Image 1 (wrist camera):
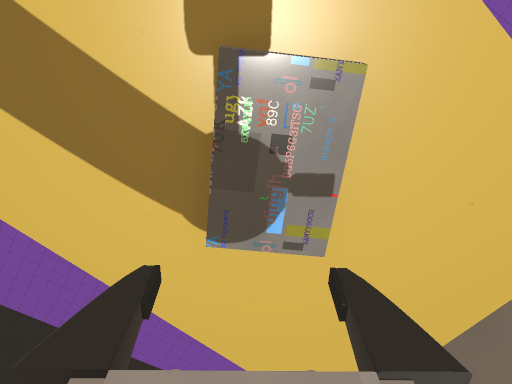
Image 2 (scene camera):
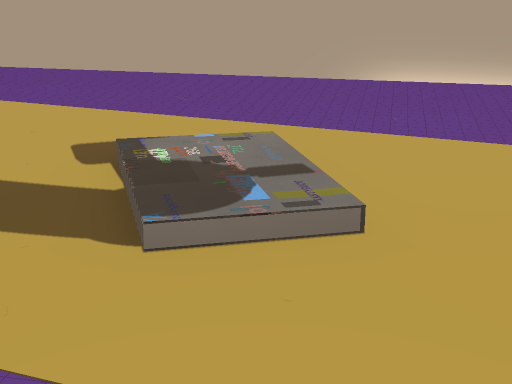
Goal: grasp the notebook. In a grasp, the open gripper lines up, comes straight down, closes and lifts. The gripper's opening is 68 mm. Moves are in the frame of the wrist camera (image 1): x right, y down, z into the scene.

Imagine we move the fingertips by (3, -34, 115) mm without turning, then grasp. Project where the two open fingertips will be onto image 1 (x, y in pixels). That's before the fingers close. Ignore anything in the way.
(206, 189) and (301, 191)

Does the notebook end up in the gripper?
No.

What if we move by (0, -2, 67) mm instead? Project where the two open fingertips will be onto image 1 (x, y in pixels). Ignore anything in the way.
(190, 243) and (306, 245)

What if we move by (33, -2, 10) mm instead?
(243, 263) and (400, 265)
